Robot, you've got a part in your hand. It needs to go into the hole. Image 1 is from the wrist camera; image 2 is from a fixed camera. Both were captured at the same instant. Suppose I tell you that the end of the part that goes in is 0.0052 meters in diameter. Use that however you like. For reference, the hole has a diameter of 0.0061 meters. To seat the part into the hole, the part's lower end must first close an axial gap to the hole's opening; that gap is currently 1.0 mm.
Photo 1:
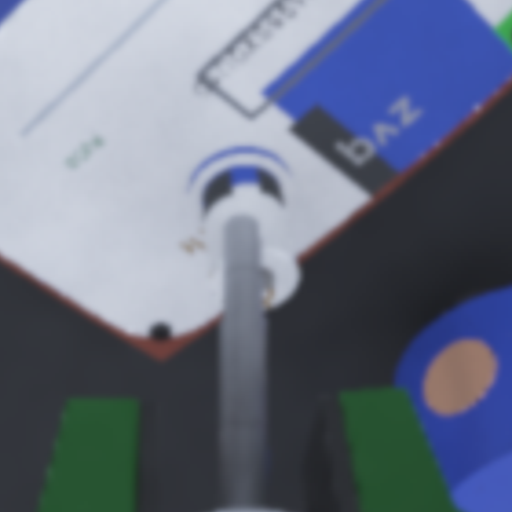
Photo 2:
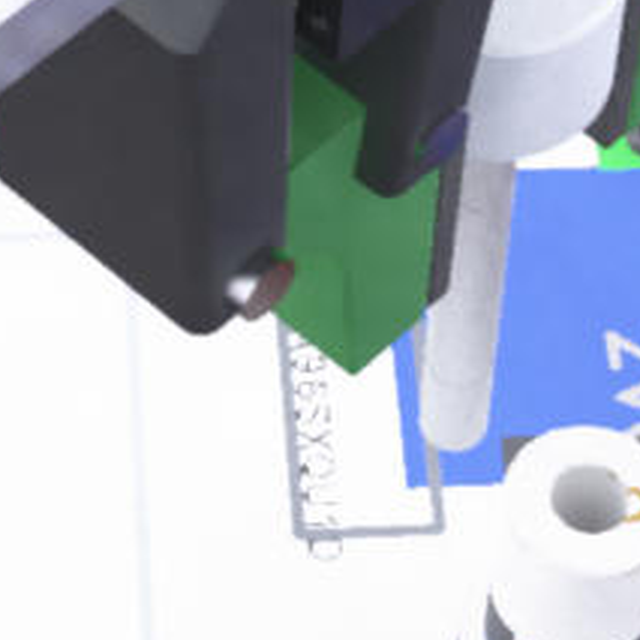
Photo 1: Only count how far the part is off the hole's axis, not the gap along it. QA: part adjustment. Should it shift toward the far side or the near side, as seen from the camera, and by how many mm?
Far side, 11.8 mm
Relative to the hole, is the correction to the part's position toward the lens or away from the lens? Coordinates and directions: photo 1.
Away from the lens
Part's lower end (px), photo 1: (241, 228)
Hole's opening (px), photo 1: (253, 282)
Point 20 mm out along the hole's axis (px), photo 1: (267, 386)
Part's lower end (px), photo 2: (453, 421)
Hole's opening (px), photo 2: (590, 497)
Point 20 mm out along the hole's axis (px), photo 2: (618, 350)
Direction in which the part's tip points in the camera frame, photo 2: [0.01, 0.59, 0.81]
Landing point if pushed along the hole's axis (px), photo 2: (452, 428)
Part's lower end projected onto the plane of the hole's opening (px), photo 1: (240, 223)
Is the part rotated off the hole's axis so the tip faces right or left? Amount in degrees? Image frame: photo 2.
Right, 0.6 deg
